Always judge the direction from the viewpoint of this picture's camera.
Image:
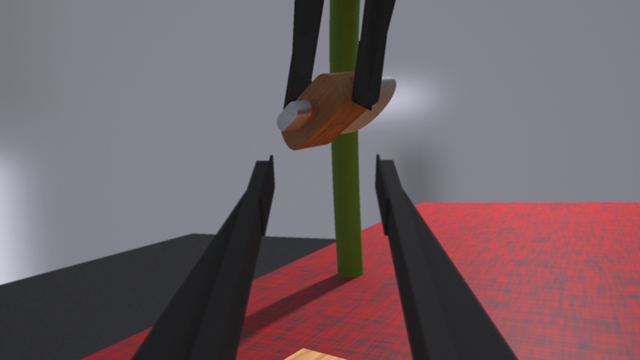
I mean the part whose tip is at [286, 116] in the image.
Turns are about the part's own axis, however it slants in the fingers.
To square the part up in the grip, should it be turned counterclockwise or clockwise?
clockwise
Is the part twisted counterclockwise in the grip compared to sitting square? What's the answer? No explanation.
yes
